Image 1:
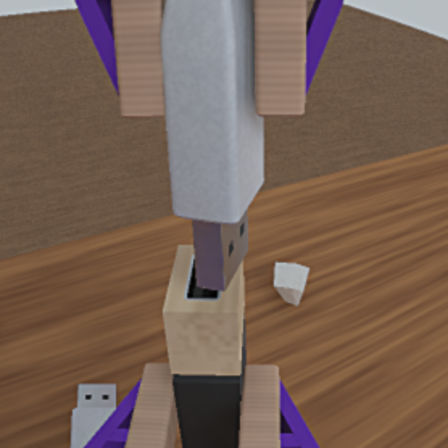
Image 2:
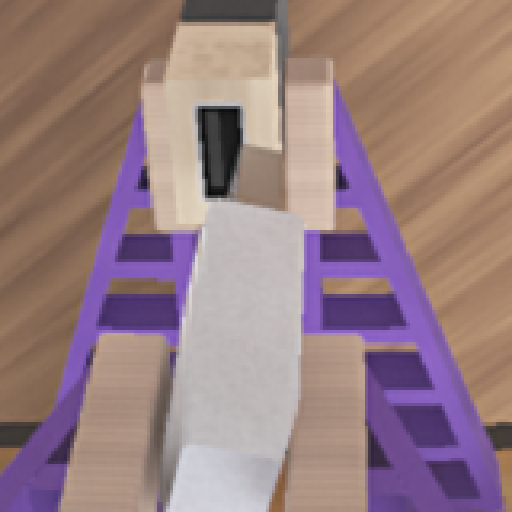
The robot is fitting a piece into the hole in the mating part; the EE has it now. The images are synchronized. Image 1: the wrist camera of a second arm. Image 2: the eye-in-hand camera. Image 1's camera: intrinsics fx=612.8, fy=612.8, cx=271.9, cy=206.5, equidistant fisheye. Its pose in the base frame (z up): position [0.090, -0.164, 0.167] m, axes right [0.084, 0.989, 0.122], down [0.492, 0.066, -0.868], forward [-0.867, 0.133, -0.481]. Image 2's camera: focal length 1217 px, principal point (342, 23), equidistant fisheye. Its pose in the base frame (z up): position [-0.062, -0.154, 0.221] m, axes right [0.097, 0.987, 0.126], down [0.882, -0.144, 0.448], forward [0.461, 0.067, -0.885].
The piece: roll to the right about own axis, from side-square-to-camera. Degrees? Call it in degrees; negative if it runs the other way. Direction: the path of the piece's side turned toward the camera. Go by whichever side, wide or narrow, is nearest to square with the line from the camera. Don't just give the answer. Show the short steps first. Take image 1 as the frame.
Across its tip, its midline runs from (210, 266) to (237, 270)
Square to the camera, that would run from (209, 268) to (238, 267)
So it's rolled about 20° to the left
So: -20
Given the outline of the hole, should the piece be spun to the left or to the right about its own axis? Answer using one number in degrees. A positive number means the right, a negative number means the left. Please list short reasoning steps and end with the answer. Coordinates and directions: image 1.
Across its tip, its midline runs from (210, 266) to (237, 270)
Matched to the hole, that would run from (209, 268) to (238, 268)
So it's rolled about 15° to the left
So: 15
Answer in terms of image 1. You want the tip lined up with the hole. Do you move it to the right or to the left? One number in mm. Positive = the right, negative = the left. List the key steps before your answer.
Tip at (223, 268), hole at (205, 276)
Gap along the axis ≈ 3.4 mm
Pushed straight in, it lands at (224, 286)
Its miss has a component of 18.6 px to the right
Scale that way ≈ 6.29 px/mm
Offset = 18.6 / 6.29 = 3.0 mm
So: -3.0
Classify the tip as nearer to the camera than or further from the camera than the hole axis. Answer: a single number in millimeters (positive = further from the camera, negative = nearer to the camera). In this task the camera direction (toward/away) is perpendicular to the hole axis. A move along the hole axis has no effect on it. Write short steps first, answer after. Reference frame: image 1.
Image 1: tip at (223, 268), hole at (205, 276)
Image 2: tip at (251, 191), hole at (222, 153)
Let g be the gap along the axis, d the offset away from image 1's camera, and s the offset to the right in image 1
s ≈ 3.0 mm
In image 1 it looks 1.0 mm out along the axis: 0.82 g + 0.57 d - 0.01 s = 1.0
In image 2 it looks 3.6 mm out along the axis: 0.55 g - 0.8 d - 0.25 s = 3.6
Solving: g = 3.4 mm, d = -3.1 mm
So: -3.1
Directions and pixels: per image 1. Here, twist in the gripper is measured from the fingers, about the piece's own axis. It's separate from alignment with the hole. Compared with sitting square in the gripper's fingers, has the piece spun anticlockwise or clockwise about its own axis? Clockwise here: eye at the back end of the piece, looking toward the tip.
Clockwise
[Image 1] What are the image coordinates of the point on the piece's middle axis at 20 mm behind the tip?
(218, 147)
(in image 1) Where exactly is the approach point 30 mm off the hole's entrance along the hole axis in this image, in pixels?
(194, 96)
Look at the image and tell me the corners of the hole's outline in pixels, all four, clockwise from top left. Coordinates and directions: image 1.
(194, 255), (223, 255), (217, 299), (186, 298)
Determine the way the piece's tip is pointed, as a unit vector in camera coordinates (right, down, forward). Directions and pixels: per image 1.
[0.00, 0.88, 0.48]
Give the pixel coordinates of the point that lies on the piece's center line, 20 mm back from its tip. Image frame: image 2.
(239, 311)
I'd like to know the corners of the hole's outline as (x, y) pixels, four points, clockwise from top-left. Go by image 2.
(196, 105), (241, 105), (247, 200), (204, 200)
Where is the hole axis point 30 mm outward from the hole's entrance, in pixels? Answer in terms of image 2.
(195, 335)
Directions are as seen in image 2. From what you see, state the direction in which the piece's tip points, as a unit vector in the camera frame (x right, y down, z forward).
[0.00, -0.45, 0.89]
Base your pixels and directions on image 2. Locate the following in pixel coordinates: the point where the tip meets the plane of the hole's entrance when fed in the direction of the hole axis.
(253, 174)
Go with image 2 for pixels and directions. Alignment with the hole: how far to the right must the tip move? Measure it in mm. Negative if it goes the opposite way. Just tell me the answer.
-3.7
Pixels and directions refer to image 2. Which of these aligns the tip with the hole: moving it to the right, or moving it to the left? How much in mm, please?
3.7 mm left
